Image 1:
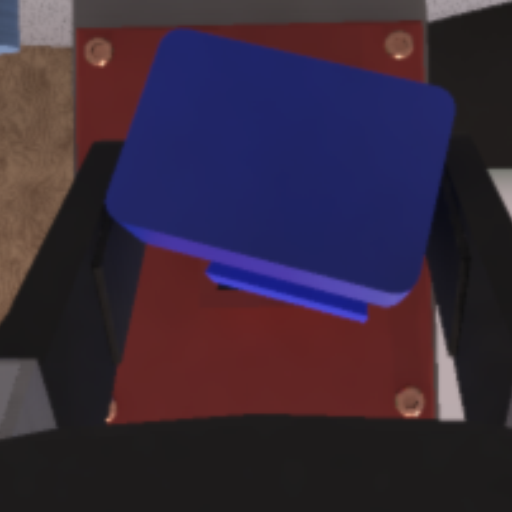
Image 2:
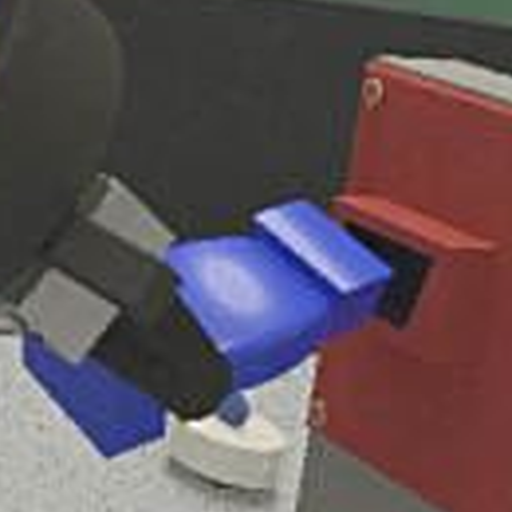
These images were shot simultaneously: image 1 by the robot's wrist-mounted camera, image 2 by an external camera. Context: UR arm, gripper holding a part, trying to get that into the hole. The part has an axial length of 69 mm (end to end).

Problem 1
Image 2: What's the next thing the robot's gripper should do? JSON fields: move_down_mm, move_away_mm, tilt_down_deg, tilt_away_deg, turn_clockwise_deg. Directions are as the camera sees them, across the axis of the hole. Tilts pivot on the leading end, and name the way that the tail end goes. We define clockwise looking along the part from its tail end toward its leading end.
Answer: {"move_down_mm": 2.2, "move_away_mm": -1.7, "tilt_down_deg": -16, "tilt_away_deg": -4, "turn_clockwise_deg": -16}
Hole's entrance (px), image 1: (288, 243)
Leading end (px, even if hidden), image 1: (300, 256)
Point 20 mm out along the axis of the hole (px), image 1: (287, 257)
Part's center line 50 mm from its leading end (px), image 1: (289, 195)
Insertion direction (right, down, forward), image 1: [0.00, 0.05, 1.00]
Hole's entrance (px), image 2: (381, 277)
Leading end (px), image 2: (343, 267)
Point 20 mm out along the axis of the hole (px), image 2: (306, 278)
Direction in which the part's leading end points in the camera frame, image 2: [0.88, -0.21, 0.42]
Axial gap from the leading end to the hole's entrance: 8.4 mm
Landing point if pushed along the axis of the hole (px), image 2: (374, 267)
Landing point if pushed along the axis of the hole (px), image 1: (300, 251)

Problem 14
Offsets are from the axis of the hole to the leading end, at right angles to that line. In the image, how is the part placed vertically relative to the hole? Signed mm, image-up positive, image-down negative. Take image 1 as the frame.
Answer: -1.4 mm
